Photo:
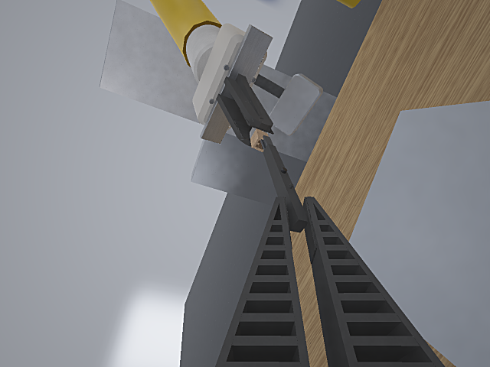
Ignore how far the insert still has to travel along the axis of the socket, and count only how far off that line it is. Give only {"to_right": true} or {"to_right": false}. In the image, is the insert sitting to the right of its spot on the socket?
{"to_right": true}

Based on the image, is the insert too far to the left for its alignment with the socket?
No

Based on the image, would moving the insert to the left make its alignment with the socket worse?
No

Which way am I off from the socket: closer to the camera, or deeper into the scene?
Closer to the camera.

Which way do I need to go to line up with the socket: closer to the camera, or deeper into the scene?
Deeper into the scene.

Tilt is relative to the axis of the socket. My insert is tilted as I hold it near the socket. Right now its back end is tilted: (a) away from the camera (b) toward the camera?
a

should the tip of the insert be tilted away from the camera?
yes

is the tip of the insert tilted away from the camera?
no

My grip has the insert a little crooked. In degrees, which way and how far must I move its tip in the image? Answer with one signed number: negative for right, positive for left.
-4°

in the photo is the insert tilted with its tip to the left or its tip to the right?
left
